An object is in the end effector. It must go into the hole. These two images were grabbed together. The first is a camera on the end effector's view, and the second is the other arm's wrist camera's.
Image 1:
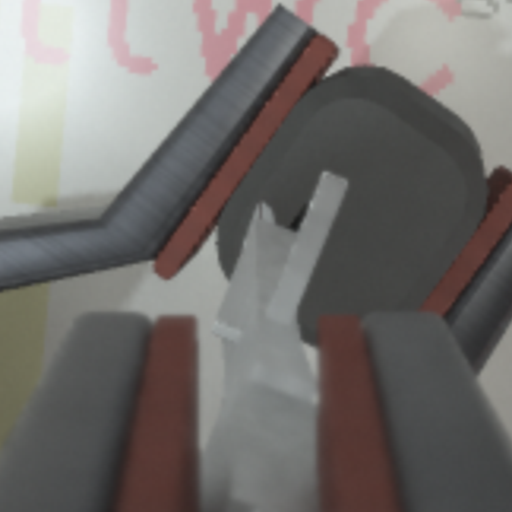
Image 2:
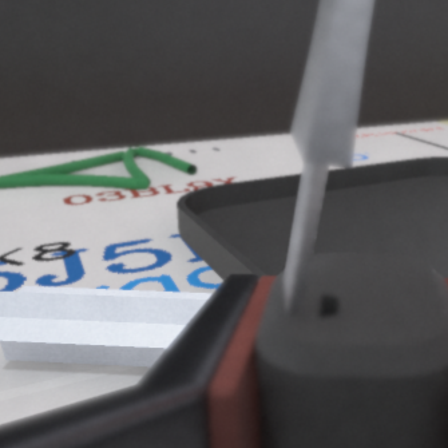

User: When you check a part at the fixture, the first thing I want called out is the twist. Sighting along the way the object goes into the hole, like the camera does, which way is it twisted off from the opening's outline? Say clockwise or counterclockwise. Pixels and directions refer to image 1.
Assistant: counterclockwise
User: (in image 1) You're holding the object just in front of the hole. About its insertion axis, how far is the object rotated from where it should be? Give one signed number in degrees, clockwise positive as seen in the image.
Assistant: -13.1°
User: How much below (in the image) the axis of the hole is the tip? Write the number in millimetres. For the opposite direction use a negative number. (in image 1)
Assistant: -0.7
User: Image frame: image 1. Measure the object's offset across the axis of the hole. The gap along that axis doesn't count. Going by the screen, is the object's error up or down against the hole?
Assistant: The error is up on the screen.
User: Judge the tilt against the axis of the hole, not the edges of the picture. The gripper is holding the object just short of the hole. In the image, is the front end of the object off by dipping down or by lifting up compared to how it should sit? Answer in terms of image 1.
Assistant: up
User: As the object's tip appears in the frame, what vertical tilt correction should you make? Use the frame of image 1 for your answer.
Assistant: Tip tilted down
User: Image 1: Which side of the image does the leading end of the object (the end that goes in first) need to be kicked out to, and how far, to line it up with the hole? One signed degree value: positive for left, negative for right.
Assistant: -7.5°
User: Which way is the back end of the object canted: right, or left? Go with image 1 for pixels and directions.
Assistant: It's canted right.
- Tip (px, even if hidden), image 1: [258, 218]
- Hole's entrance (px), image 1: [301, 227]
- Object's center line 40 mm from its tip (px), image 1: [260, 428]
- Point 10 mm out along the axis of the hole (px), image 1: [287, 250]
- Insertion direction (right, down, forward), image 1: [0.14, -0.10, 0.99]
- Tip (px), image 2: [290, 310]
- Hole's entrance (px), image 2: [329, 305]
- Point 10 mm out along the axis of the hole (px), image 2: [328, 196]
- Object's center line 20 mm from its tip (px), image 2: [331, 79]
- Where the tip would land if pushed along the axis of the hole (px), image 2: [290, 312]
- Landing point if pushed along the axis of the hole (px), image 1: [259, 217]
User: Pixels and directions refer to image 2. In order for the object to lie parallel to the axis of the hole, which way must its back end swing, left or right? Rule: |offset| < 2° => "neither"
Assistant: Left
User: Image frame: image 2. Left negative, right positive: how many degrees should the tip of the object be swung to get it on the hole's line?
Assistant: 10.0°
